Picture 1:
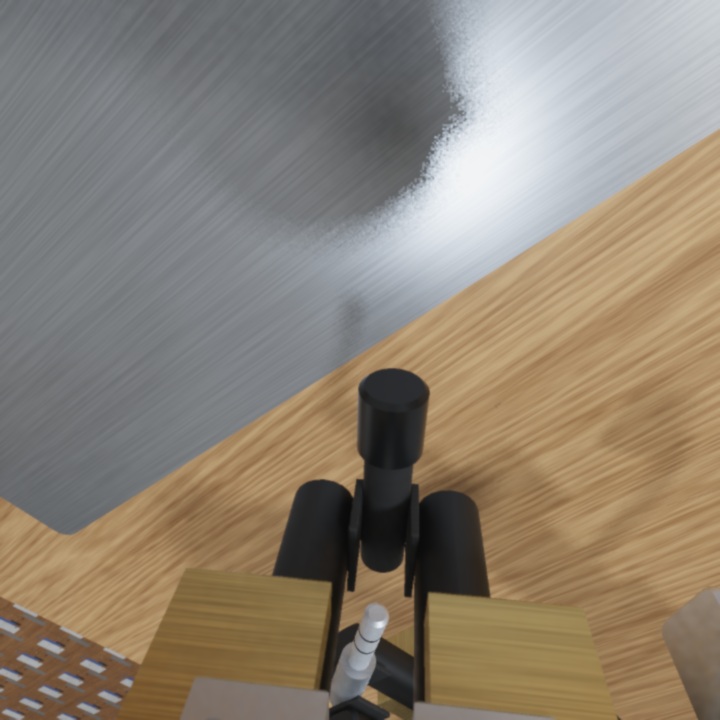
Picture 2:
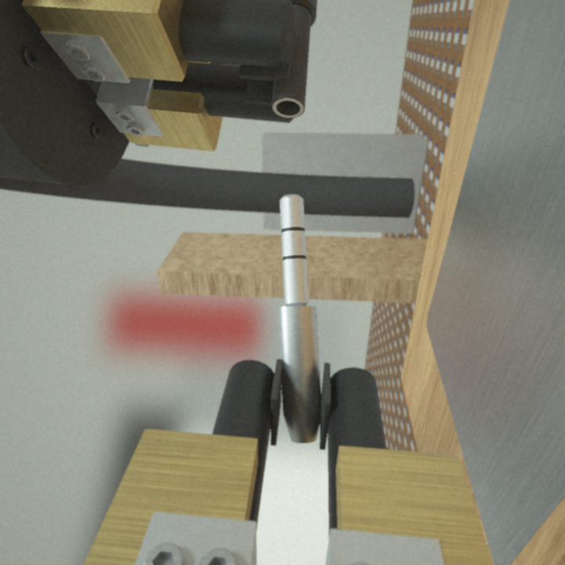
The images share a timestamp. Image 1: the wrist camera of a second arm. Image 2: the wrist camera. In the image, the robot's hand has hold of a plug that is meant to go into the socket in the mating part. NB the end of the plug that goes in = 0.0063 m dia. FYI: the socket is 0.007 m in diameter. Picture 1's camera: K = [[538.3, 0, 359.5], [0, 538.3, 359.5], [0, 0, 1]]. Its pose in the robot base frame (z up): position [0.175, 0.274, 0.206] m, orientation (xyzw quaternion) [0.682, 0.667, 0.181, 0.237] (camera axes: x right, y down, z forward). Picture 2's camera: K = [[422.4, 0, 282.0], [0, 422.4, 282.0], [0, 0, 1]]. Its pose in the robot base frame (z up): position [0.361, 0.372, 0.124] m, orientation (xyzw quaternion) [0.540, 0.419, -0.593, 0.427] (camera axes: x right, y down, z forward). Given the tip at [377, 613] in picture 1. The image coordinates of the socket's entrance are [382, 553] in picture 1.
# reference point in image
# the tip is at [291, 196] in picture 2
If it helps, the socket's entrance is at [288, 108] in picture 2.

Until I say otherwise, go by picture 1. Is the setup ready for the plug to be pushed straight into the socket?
Not yet. Swing the plug's tail end 9° right and 6° closer to the camera, pivoting on its tip. Move the plug 3 mm closer to the camera. Then push it straight in.
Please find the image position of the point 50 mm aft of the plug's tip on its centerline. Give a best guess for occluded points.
[348, 685]
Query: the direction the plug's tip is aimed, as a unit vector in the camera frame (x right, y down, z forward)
[0.16, -0.75, -0.64]
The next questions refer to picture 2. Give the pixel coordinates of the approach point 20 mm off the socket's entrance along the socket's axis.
[283, 171]
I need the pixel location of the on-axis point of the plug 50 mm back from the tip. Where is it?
[300, 382]
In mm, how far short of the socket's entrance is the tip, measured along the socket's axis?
27 mm
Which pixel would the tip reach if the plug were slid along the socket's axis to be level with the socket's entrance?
[297, 108]
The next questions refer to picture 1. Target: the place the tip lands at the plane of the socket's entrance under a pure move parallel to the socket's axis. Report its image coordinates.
[382, 543]
